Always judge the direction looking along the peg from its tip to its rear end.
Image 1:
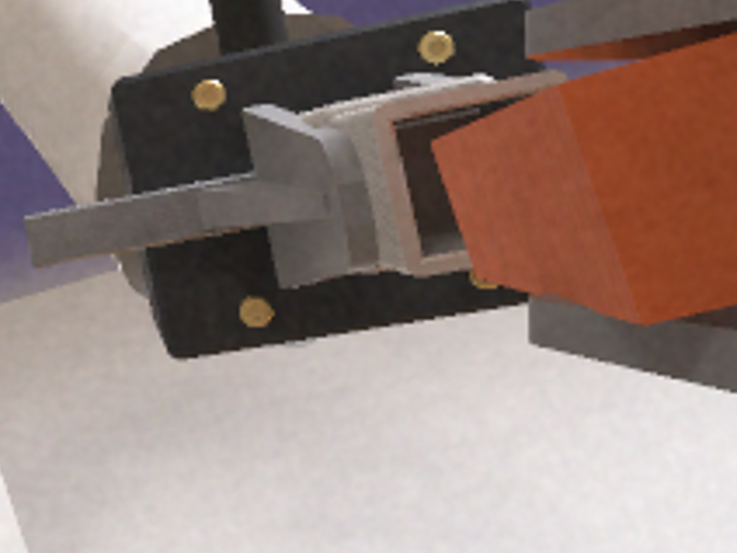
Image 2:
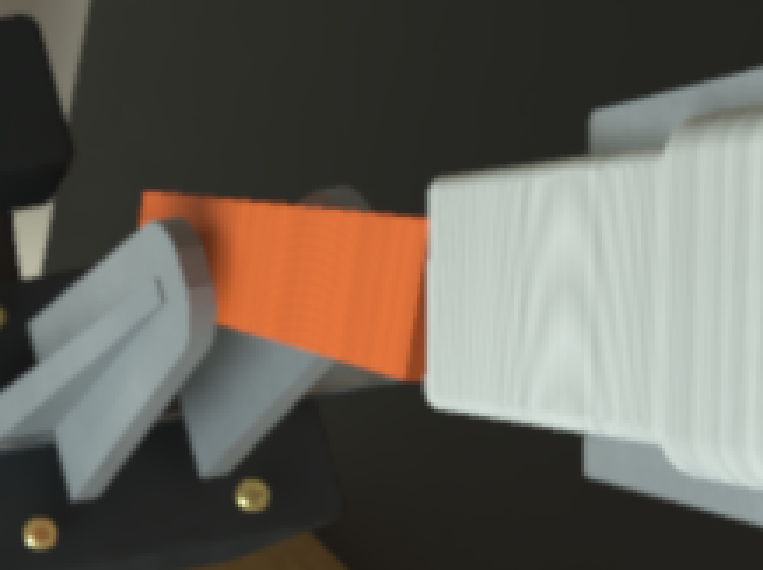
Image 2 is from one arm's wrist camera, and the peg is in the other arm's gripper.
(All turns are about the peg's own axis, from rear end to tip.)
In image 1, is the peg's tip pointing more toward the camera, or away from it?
away
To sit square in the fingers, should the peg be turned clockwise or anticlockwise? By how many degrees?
anticlockwise, 16°
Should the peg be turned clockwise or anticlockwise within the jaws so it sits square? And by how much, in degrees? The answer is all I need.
anticlockwise, 16°
